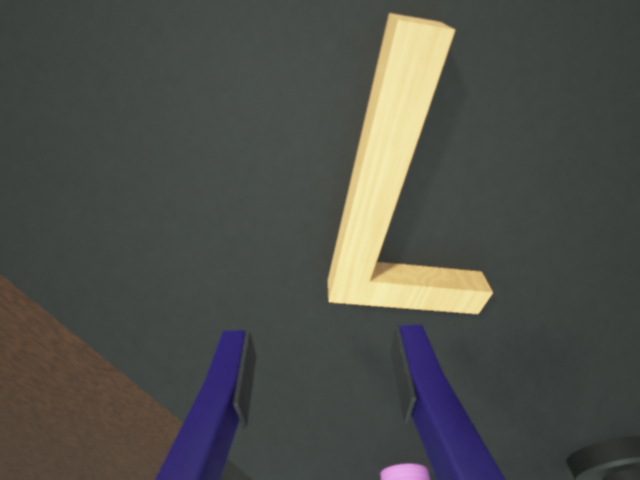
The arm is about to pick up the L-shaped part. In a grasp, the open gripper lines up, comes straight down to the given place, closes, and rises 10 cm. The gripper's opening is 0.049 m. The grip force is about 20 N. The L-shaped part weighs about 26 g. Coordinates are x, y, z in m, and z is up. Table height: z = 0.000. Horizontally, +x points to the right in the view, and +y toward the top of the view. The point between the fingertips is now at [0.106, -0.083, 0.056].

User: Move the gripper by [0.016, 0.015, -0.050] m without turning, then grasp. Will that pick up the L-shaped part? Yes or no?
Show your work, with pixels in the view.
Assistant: Open fingertips: [301, 223] and [412, 220]
Their height above the table: 0.006 m
Way in: clear.
The fingers overlap it by 0.008 m from their tips.
Width at the pads: 0.019 m
Once gripped, the pads press on it head-on.
Weight: about 26 g
Center of mass: [392, 230], 0.013 m horizontally from the middle of where it's gripped
The pads can hold that.
Answer: Yes

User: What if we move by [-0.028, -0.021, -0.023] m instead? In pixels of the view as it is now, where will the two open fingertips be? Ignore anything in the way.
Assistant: [202, 326] and [313, 322]

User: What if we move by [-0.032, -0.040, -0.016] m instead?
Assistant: [198, 364] and [304, 361]
